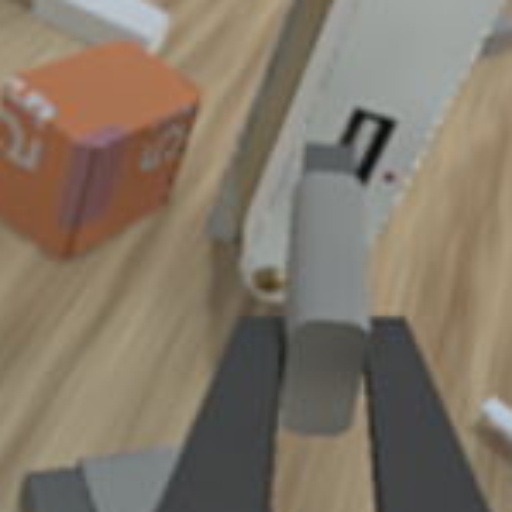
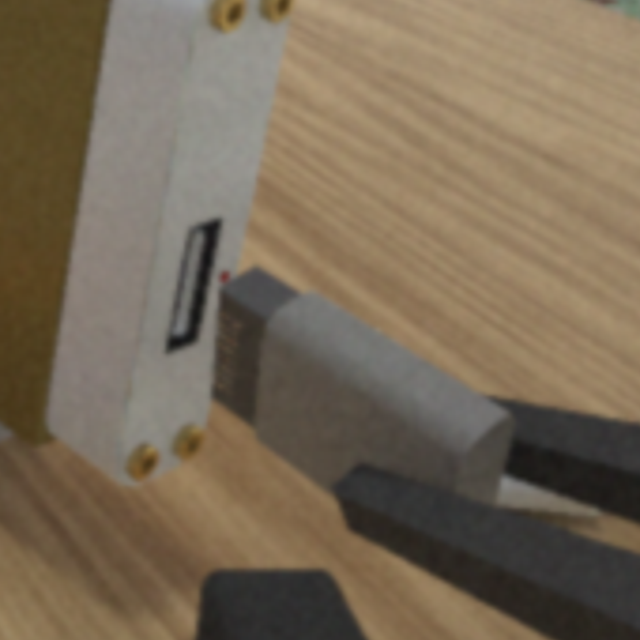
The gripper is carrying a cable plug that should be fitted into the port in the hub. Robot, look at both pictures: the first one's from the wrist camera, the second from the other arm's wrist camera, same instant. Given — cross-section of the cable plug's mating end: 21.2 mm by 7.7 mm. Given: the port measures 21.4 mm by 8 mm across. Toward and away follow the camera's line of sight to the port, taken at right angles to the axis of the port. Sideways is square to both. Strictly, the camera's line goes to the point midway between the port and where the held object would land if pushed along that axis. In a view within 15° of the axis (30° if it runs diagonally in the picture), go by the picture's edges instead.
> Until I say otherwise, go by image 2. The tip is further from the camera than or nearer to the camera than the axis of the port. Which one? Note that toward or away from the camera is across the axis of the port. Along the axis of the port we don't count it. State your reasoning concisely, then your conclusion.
Image 2: tip at (232, 332), port at (193, 286)
Image 1: tip at (322, 197), port at (352, 165)
Let g be the gap along the axis, d the offset away from image 2's camera, and s the offset downward in image 2
s ≈ 2.9 mm
In image 2 it looks 7.6 mm out along the axis: 0.85 g + 0.52 d = 7.6
In image 1 it looks -5.1 mm across the axis (right is positive): 0.52 d - 0.86 s = -5.1
Solving: g = 12.0 mm, d = -5.0 mm
So: nearer

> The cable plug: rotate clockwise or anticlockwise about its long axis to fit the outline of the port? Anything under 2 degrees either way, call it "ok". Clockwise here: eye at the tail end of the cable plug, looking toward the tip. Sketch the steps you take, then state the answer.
Across its tip, its midline runs from (213, 345) to (251, 319)
Matched to the port, that would run from (214, 339) to (250, 325)
So it's rolled about 15° anticlockwise
So: clockwise

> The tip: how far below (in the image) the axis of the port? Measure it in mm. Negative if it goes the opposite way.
2.9
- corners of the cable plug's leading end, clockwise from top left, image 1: (304, 140), (355, 145), (339, 247), (293, 243)
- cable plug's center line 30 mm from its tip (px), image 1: (322, 338)
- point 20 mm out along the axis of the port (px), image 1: (359, 239)
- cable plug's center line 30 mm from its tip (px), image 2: (419, 459)
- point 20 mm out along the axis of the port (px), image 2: (306, 350)
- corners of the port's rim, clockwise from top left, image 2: (187, 227), (224, 215), (198, 342), (163, 356)
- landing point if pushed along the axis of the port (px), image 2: (166, 294)
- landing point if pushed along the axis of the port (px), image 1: (320, 153)
